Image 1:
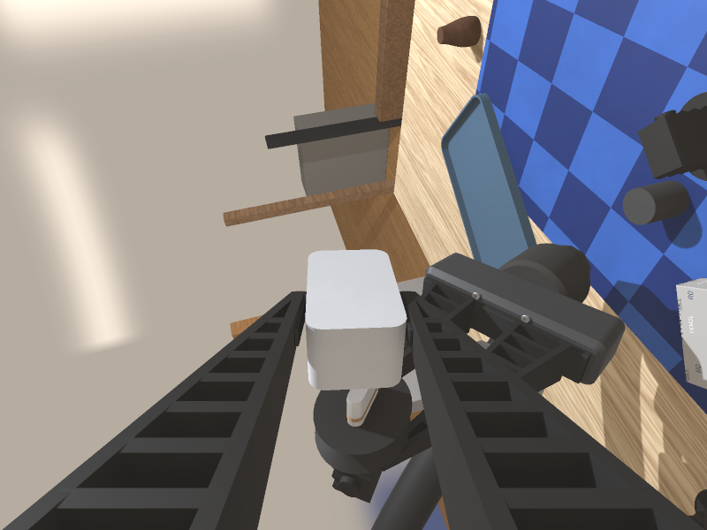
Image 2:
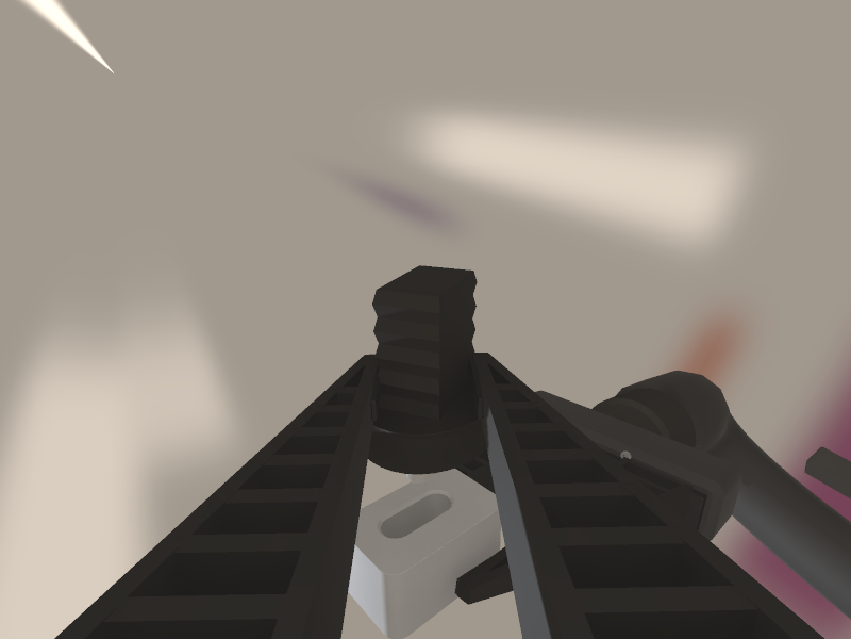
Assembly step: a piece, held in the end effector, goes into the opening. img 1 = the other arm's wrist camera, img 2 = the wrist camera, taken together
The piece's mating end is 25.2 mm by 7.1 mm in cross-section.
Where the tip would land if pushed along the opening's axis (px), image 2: (430, 522)
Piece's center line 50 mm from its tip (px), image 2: (428, 314)
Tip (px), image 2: (429, 460)
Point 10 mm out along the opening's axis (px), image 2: (416, 488)
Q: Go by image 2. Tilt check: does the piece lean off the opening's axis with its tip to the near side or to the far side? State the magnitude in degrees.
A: Far side, 1 degree
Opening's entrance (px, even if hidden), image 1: (347, 337)
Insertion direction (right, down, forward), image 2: [0.02, 0.95, 0.32]
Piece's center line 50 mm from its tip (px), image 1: (363, 456)
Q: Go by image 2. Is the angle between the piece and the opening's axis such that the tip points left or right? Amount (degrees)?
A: Left, 1 degree
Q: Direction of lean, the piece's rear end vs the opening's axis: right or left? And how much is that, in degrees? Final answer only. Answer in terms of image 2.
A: Right, 1 degree
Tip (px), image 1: (363, 381)
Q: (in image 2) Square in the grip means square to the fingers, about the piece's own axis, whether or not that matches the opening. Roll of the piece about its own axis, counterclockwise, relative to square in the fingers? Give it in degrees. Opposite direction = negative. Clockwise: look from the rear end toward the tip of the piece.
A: -23
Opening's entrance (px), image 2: (417, 512)
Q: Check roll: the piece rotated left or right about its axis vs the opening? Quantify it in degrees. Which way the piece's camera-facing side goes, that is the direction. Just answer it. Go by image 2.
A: Right, 27 degrees
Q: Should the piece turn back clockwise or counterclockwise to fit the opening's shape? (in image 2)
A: clockwise
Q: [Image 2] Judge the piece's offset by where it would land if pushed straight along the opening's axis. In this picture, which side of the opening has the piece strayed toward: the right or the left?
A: It has strayed toward the right.
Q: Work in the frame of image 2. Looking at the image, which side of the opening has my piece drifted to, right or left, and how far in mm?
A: Right, 4.5 mm
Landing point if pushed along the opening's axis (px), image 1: (364, 336)
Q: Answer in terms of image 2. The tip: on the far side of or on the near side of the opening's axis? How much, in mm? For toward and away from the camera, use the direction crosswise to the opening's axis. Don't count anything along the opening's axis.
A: Near side, 5.4 mm
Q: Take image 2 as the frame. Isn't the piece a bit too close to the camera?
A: Yes
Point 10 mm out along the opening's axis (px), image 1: (347, 356)
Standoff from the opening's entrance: 24.5 mm
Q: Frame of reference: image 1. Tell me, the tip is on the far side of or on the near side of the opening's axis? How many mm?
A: Far side, 0.5 mm
